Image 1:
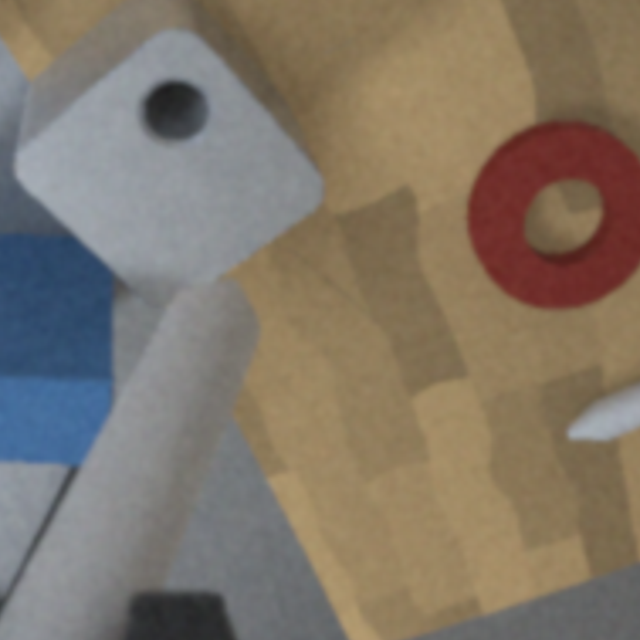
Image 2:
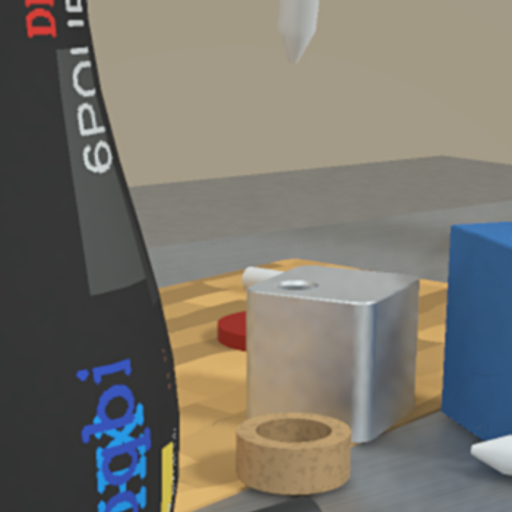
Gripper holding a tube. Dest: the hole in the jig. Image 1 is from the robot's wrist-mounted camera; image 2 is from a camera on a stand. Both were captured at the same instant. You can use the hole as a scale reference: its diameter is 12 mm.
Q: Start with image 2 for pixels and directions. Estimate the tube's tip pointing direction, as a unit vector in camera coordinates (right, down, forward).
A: [-0.08, 0.81, 0.59]
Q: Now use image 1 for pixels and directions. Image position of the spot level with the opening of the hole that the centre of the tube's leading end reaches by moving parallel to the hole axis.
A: [190, 109]
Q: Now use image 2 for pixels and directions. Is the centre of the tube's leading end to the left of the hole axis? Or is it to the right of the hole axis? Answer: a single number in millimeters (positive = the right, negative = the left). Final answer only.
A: -1.7
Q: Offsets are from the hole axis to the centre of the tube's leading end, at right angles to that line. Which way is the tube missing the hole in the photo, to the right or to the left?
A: It's missing it to the left.
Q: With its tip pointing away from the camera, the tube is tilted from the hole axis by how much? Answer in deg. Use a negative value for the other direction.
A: +16
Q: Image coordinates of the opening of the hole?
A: [296, 285]
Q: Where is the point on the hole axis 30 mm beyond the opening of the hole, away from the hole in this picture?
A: [297, 189]
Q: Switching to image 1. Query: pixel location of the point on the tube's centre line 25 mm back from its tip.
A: [182, 393]
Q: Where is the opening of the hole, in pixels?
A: [176, 113]
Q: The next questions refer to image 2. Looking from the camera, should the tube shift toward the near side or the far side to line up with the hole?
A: Near side
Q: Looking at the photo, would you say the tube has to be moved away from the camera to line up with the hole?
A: No
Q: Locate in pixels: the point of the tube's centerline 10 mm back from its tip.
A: [296, 28]
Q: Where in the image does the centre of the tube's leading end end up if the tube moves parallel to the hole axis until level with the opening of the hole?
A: [290, 284]
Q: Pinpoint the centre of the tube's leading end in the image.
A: [292, 61]
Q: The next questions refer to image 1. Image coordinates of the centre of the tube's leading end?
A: [230, 288]
